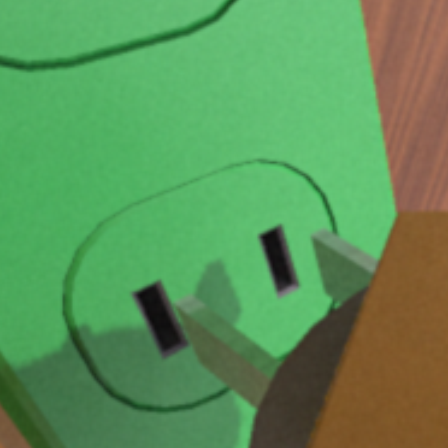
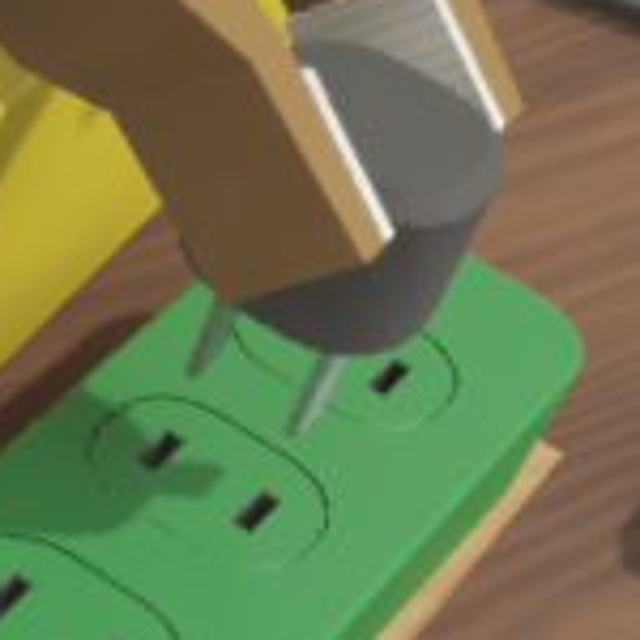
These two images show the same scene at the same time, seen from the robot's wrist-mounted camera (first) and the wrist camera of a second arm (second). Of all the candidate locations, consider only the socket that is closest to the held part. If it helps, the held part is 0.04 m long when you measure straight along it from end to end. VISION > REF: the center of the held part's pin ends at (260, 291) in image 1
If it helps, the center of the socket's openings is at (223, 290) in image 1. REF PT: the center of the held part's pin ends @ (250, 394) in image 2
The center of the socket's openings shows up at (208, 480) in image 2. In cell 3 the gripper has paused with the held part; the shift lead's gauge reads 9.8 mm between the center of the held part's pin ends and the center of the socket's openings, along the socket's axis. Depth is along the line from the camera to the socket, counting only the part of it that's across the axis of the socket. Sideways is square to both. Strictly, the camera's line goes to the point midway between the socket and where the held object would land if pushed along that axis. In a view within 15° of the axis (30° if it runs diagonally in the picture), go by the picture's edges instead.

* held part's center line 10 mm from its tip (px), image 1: (334, 343)
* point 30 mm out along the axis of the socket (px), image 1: (437, 434)
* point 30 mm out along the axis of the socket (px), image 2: (300, 281)
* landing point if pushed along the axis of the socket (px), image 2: (222, 456)
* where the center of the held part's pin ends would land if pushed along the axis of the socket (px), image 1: (199, 251)
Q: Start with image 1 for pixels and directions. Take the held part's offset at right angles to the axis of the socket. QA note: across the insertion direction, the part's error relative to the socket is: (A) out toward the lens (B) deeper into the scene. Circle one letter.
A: A
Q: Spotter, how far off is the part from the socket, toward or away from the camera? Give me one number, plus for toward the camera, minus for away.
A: +4.4 mm
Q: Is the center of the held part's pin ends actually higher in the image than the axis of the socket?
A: yes
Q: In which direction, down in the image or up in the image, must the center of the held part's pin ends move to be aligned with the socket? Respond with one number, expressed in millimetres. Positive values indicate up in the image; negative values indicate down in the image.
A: -1.7
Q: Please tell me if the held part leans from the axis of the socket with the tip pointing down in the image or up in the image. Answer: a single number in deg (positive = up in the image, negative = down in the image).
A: 1
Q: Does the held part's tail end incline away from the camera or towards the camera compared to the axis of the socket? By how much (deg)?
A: away, 2 degrees
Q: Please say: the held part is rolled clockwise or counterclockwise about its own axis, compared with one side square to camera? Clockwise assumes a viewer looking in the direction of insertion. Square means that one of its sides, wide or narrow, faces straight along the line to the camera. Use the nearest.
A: clockwise
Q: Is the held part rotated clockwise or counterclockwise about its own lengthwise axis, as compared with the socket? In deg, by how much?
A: counterclockwise, 1 degree
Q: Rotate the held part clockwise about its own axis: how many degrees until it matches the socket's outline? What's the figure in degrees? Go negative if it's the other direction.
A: 1
